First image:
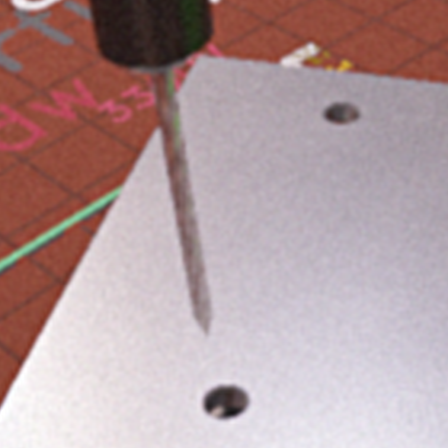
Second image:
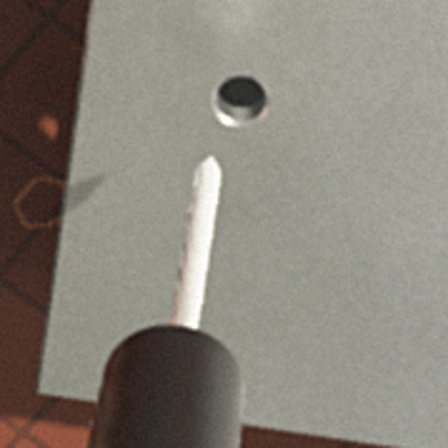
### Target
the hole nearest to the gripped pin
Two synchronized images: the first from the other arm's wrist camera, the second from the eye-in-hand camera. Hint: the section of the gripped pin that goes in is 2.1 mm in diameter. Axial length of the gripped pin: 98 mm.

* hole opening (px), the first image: [225, 401]
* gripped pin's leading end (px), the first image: [207, 335]
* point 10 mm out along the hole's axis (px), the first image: [218, 339]
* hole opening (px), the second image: [241, 100]
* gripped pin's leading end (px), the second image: [210, 157]
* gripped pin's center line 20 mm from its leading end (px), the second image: [193, 265]
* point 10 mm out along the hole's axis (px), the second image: [240, 148]
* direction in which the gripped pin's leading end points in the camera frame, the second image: [0.12, -0.33, 0.94]
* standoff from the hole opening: 13.1 mm
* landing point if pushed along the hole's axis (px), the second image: [213, 94]
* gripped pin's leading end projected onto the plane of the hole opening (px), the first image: [217, 418]

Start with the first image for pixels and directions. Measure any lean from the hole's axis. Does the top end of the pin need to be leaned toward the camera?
No

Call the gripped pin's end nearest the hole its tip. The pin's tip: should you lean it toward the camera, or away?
toward

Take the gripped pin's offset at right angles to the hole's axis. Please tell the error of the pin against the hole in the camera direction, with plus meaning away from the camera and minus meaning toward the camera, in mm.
-2.4 mm

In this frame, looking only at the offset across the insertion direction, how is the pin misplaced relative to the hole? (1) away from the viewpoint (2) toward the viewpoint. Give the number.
2

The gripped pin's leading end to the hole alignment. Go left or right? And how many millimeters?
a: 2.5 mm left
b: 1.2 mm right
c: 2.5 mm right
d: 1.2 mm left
b

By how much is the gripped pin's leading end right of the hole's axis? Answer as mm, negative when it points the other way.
-1.2

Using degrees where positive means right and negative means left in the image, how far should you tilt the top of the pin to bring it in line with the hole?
2°

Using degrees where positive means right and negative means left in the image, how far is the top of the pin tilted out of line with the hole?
-2°
